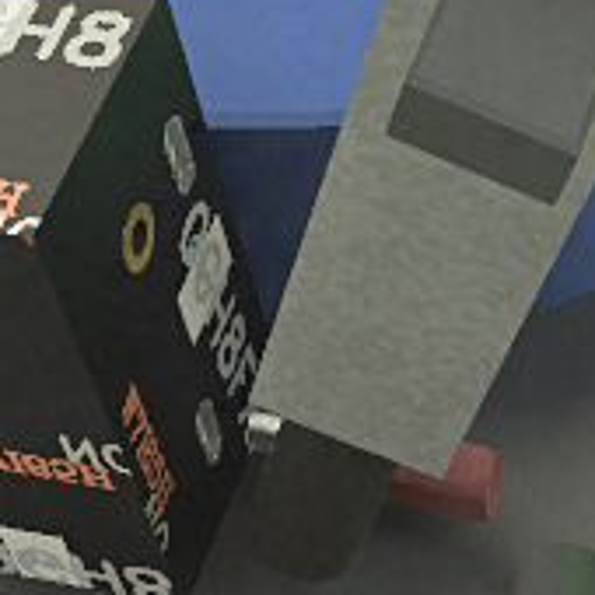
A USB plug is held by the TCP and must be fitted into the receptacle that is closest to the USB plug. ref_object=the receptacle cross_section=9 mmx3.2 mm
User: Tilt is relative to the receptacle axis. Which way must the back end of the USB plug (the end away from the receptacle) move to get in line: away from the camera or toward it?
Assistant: Toward it
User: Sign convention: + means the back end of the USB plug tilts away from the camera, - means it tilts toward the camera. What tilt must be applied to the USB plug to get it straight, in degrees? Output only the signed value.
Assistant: -5
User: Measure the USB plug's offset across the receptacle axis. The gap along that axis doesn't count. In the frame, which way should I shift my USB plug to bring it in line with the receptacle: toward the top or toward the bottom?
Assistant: bottom
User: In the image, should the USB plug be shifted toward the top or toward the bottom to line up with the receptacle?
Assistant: Toward the bottom
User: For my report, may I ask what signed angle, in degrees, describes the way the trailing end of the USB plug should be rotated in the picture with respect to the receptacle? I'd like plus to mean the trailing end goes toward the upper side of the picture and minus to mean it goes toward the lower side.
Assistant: +3°
